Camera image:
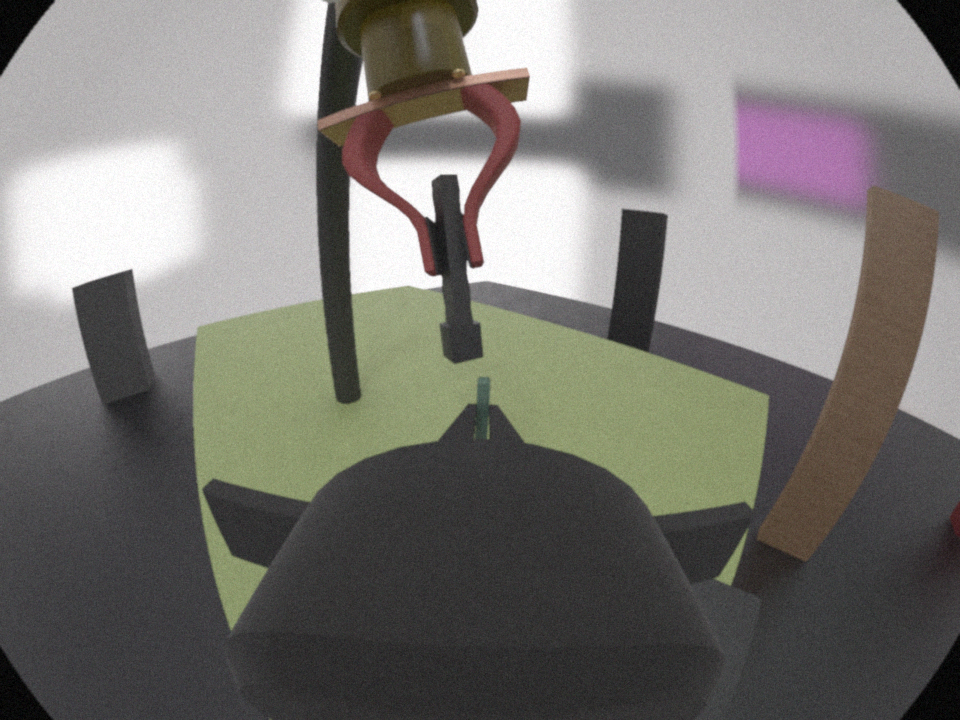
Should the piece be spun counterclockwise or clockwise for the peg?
Clockwise
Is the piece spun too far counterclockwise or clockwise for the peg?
Counterclockwise
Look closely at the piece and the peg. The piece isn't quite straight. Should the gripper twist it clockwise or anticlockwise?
clockwise
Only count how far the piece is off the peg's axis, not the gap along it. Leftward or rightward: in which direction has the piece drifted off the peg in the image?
Leftward
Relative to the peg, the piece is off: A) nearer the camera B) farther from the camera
B
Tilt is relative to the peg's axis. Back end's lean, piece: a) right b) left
b
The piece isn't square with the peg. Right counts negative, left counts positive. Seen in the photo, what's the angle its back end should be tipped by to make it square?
-8°
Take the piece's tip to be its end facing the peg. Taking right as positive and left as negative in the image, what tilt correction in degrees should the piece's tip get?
-8°
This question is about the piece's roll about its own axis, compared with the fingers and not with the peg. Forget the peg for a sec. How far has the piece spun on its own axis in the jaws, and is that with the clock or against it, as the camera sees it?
27 degrees against the clock
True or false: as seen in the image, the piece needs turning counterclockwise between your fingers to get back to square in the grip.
False
